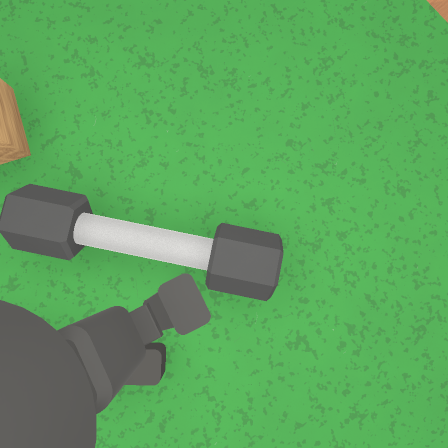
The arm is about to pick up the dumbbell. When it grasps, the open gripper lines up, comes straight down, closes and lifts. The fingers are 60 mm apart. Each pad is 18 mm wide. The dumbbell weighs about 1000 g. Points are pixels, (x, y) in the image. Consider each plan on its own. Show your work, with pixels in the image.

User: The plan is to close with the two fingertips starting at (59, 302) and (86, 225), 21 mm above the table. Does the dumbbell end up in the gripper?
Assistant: Way in: a finger hits the dumbbell at (62, 218).
Answer: No.

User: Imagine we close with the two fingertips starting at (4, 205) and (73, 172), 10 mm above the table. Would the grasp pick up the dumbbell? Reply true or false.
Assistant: Way in: clear.
The fingers overlap it by 34 mm from their tips.
They meet a corner or a slope.
That's too steep for friction to hold.
Answer: false

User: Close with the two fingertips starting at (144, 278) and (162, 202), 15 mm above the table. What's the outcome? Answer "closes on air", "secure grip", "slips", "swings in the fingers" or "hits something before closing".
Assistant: Way in: clear.
The fingers overlap it by 19 mm from their tips.
Width at the pads: 23 mm
Once gripped, the pads press on it head-on.
Weight: about 1000 g
Center of mass: (146, 241), 3 mm horizontally from the middle of where it's gripped
The pads can hold that.
Answer: secure grip

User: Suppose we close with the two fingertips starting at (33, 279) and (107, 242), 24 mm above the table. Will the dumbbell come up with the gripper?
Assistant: Way in: a finger hits the dumbbell at (100, 232).
Answer: No.

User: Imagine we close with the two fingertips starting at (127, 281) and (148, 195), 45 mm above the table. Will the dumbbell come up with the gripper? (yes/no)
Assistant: Way in: clear.
Between the pads: nothing. They close 11 mm short of it.
Answer: no
